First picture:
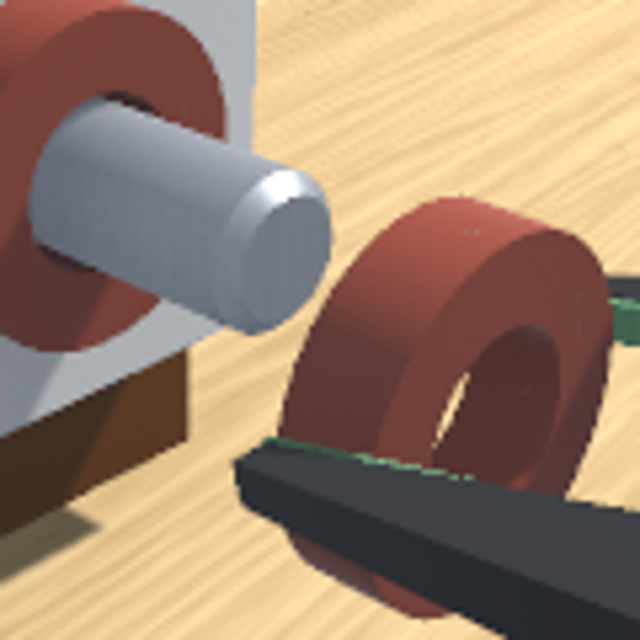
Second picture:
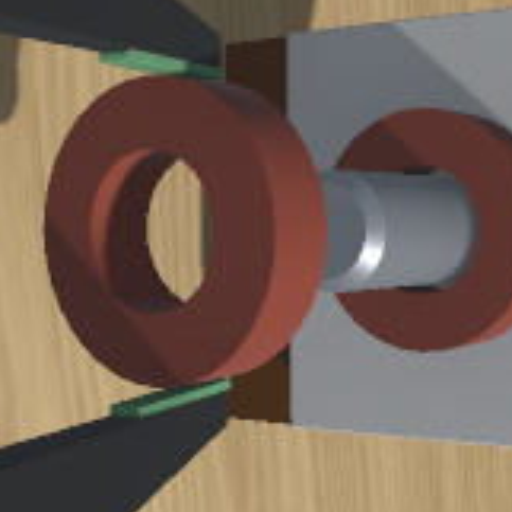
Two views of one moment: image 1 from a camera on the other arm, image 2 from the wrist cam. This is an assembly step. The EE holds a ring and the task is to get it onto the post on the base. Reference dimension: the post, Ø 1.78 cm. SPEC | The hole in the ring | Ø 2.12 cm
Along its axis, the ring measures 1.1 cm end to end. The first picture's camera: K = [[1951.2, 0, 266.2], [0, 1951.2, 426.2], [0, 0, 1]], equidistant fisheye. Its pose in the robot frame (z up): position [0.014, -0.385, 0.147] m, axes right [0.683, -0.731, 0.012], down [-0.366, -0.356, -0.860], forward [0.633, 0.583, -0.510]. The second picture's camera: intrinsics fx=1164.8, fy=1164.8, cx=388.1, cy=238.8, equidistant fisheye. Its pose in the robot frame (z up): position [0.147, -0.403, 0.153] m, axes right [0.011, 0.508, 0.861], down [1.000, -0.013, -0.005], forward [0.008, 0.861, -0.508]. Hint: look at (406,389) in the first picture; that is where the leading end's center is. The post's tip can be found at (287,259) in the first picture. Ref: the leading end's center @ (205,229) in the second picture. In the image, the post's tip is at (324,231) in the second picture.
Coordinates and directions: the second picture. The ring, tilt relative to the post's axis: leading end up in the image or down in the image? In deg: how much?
Up, 1°
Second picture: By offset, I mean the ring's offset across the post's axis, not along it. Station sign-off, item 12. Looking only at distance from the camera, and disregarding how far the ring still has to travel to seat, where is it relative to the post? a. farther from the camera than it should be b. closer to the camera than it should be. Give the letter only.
a
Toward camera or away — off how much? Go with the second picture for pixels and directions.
8 mm away from the camera.
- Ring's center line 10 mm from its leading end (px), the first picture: (488,424)
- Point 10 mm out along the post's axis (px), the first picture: (362,290)
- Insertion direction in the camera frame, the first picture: [-0.73, -0.36, 0.58]
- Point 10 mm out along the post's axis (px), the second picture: (283,231)
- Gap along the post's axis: 16 mm
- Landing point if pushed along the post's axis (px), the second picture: (276,228)
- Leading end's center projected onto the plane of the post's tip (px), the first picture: (283,334)
